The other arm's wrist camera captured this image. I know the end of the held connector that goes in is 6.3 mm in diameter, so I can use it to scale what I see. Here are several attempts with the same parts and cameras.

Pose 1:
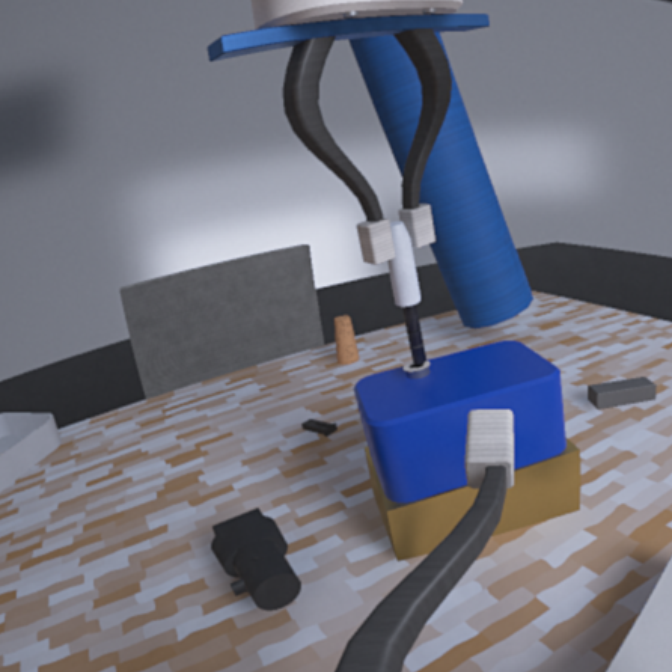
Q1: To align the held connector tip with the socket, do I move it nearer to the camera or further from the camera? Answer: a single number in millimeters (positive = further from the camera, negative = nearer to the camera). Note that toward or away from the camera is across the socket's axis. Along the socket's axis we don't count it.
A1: -1.4

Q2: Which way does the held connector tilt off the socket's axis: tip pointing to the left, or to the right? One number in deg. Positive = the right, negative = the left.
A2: 0

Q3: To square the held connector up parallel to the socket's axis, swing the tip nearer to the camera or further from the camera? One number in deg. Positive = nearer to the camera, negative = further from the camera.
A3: 8

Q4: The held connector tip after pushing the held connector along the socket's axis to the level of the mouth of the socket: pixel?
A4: (420, 363)

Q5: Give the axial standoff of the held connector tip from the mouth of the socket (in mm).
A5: 0.4

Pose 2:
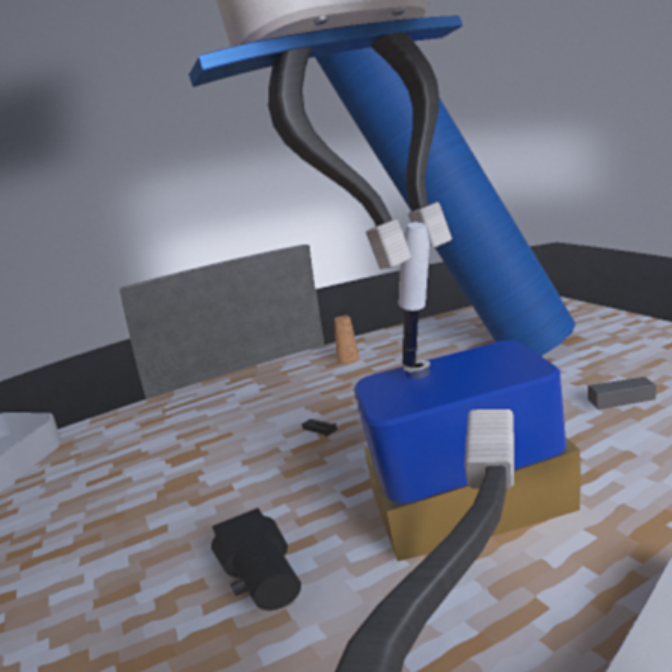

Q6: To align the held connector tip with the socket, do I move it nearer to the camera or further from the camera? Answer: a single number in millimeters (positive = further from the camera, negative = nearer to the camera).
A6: 2.3

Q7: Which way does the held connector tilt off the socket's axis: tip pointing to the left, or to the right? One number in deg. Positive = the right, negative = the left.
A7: -11

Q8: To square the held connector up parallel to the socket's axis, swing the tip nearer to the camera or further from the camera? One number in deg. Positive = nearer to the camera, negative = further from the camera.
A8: 15

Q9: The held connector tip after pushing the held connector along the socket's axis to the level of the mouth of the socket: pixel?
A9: (409, 368)

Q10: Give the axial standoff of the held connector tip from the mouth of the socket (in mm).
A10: 2.1

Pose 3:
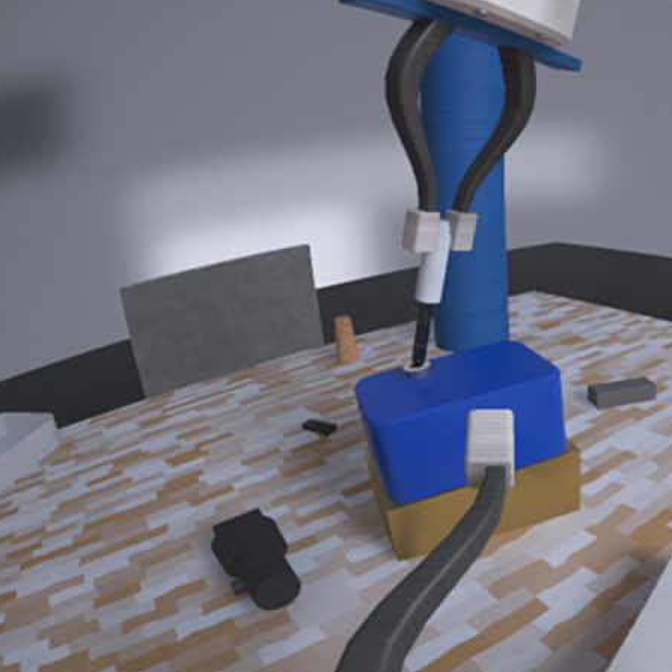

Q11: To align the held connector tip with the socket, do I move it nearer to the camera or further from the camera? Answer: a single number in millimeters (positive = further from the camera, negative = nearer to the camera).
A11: -1.2

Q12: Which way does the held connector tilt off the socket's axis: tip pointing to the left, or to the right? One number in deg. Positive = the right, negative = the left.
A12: -17

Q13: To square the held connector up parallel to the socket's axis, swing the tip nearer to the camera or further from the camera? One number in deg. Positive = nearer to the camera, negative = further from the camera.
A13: 6

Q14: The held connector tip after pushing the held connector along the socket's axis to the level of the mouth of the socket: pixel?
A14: (418, 364)

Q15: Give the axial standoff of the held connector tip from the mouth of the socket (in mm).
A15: 0.8

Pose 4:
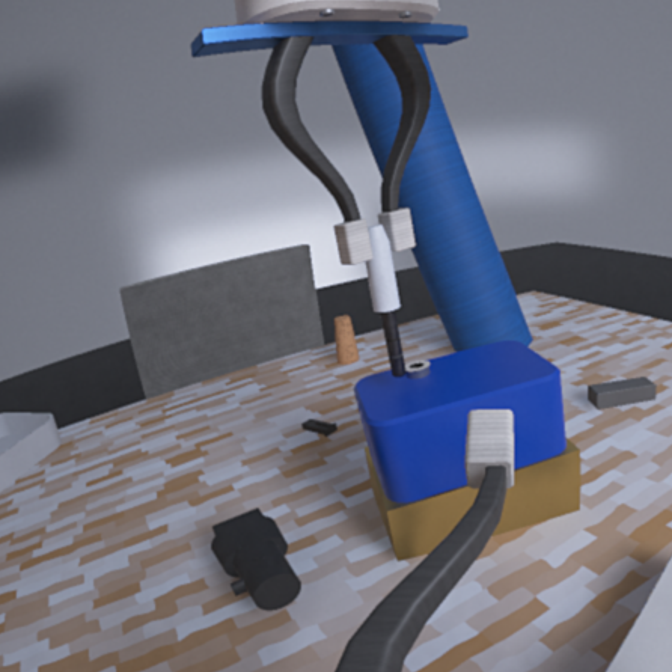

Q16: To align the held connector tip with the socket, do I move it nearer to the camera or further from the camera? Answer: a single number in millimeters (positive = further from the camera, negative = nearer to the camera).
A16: 9.3

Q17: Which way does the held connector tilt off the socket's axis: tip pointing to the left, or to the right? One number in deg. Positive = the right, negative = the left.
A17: -1

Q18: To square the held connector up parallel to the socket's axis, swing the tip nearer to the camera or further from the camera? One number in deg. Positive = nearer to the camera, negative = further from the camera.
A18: 0

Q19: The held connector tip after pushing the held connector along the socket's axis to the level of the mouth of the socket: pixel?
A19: (399, 376)

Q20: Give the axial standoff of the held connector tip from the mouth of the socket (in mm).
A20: 0.6
